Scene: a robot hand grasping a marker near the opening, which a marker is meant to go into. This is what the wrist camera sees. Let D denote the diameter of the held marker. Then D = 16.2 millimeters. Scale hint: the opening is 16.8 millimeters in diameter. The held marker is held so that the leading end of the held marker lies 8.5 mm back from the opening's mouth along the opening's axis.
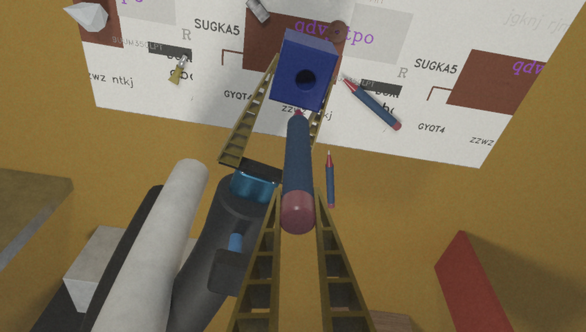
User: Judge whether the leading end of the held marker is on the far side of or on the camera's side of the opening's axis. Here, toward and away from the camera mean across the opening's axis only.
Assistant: Far side

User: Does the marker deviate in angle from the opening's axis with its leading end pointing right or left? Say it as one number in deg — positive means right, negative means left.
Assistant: 0.5

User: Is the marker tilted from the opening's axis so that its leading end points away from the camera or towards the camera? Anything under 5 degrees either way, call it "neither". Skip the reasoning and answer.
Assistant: neither

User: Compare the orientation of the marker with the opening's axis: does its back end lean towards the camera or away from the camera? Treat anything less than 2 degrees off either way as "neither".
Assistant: neither

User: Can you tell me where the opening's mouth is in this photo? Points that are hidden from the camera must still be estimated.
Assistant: (305, 81)

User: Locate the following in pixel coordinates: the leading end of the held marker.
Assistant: (298, 108)

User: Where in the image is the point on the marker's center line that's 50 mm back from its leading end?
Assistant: (298, 133)

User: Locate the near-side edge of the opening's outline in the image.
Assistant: (305, 70)

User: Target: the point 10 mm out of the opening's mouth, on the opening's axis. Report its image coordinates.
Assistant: (306, 84)

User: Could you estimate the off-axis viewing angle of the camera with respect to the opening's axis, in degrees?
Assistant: 16.0 degrees

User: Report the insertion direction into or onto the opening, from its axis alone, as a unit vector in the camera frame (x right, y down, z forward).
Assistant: [0.01, -0.51, 0.86]

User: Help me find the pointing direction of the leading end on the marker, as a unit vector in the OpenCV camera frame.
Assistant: [0.02, -0.50, 0.87]

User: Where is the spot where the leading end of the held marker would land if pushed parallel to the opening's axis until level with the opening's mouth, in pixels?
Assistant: (298, 104)

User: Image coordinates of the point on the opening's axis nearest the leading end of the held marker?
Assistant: (305, 84)
